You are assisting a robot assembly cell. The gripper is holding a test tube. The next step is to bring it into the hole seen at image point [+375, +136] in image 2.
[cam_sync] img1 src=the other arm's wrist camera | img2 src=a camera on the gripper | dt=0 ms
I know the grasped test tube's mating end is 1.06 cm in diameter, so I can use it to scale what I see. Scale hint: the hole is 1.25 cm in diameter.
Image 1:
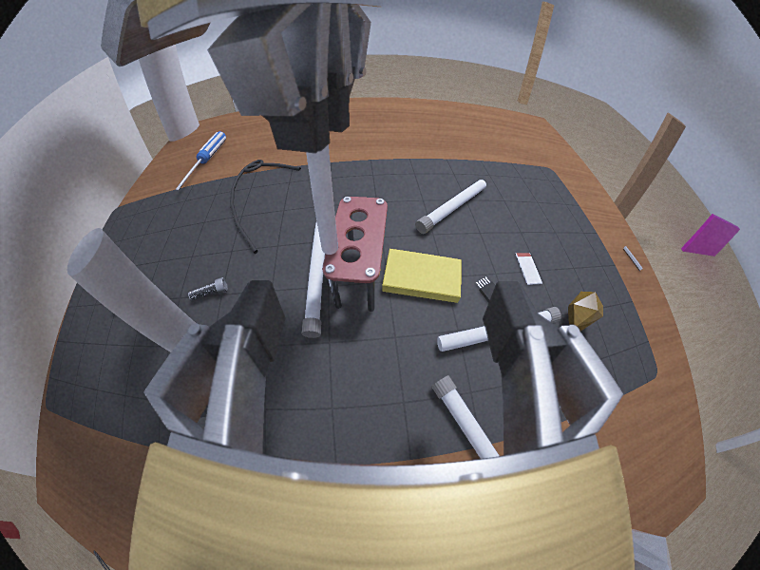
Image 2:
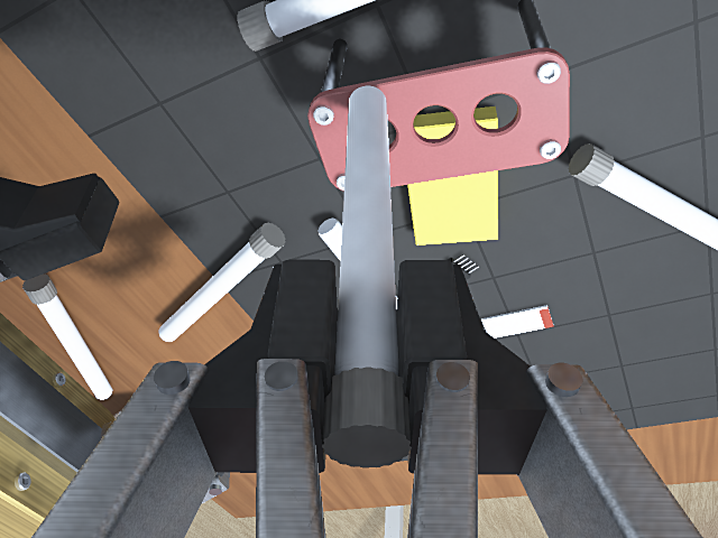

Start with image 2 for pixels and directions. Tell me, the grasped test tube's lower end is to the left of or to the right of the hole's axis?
Left
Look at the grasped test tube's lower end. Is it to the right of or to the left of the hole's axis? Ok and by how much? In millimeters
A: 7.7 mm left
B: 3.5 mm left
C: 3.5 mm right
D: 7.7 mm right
B
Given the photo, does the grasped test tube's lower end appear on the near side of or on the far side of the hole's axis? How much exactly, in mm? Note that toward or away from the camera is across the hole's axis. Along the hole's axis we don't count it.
Near side, 12.4 mm
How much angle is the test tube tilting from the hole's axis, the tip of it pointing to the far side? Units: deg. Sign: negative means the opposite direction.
1
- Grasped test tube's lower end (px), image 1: (330, 248)
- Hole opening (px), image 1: (350, 254)
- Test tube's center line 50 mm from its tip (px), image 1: (321, 181)
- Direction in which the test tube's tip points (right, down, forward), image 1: [-0.03, 0.58, 0.81]
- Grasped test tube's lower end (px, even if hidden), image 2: (367, 101)
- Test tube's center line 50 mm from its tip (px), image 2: (367, 216)
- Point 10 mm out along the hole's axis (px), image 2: (373, 155)
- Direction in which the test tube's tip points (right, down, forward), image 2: [0.01, -0.70, 0.71]
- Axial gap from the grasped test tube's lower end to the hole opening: 2.7 mm
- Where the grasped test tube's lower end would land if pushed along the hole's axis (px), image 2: (368, 97)
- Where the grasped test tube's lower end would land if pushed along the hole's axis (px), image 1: (330, 251)
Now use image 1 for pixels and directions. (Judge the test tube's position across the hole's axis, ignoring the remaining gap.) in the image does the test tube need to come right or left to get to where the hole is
right
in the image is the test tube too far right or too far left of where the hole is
too far left
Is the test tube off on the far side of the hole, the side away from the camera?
Yes
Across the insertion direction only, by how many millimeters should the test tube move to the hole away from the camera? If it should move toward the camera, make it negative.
-4.6 mm
